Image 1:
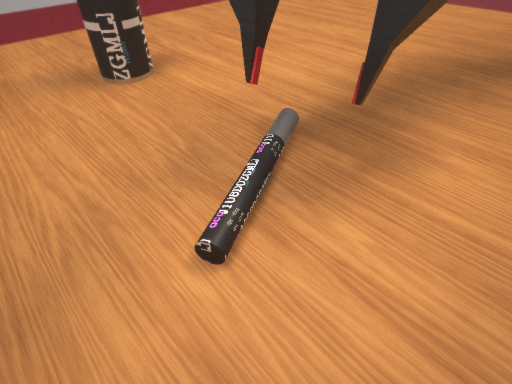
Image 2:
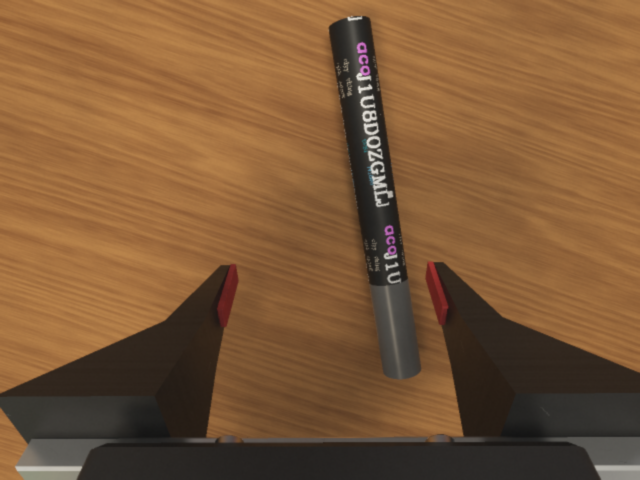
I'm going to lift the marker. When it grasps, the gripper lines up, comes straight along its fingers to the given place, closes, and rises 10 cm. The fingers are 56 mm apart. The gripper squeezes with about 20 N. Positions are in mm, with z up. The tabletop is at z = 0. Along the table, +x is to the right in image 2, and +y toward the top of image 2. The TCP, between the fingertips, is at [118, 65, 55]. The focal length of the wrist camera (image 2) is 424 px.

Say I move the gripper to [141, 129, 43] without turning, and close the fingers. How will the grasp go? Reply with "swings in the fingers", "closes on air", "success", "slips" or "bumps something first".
closes on air

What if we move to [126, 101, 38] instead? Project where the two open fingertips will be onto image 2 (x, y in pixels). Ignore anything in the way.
[271, 150] and [443, 146]

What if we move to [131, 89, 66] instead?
[275, 194] and [490, 190]
